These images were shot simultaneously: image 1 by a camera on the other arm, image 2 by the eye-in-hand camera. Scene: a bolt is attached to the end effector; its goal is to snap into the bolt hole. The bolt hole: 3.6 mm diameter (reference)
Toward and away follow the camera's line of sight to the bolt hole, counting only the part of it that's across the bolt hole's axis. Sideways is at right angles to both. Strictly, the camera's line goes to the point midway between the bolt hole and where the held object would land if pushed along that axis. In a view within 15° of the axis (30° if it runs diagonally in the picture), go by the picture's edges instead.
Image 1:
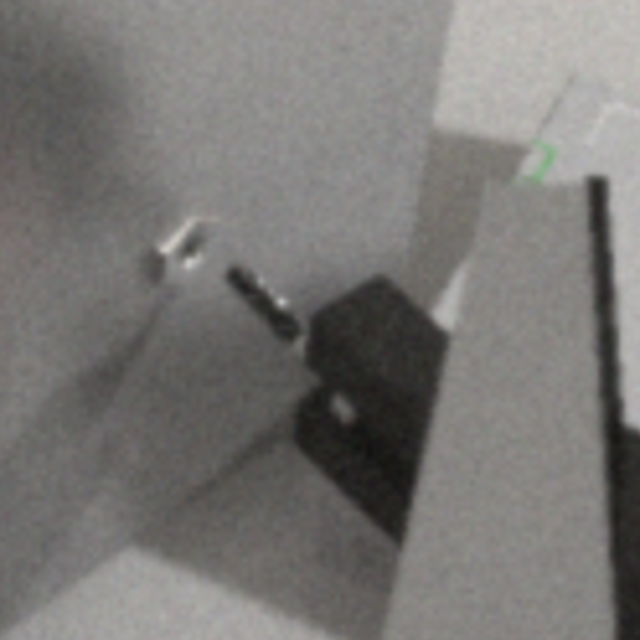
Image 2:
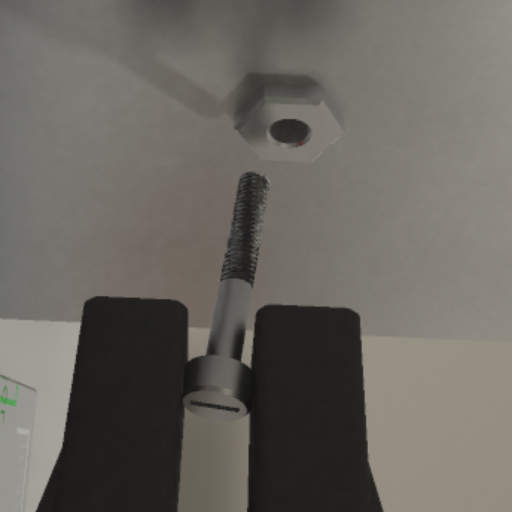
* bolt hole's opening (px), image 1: [192, 251]
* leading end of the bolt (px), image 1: [233, 269]
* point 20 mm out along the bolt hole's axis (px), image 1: [317, 360]
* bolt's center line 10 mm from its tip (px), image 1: [291, 330]
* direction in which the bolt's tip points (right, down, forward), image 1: [-0.68, -0.65, 0.35]
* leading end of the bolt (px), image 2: [254, 180]
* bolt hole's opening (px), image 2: [289, 133]
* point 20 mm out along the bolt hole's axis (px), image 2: [289, 327]
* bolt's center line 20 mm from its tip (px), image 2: [220, 373]
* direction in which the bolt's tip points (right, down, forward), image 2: [0.16, -0.75, 0.64]
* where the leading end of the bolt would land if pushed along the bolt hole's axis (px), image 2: [255, 156]
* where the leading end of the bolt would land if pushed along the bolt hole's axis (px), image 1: [215, 254]
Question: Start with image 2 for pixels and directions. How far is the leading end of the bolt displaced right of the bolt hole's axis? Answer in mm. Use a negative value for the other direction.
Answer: -3.1
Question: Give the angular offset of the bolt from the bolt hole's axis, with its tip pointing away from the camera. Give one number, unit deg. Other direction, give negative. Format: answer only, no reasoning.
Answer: +1.7
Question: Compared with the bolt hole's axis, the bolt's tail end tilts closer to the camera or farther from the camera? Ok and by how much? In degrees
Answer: closer, 1.7°
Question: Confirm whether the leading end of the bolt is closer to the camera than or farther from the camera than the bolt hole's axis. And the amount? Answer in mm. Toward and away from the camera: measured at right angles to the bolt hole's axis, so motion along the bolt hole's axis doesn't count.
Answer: farther, 3.4 mm
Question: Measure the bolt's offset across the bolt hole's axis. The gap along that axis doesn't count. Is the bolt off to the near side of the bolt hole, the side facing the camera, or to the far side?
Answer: far
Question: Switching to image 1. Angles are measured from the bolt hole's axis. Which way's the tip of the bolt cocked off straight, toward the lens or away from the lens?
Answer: Toward
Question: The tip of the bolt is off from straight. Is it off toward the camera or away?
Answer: toward
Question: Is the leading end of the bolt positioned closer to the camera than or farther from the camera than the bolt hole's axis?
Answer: farther
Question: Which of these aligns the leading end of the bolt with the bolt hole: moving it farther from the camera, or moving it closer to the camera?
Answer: closer
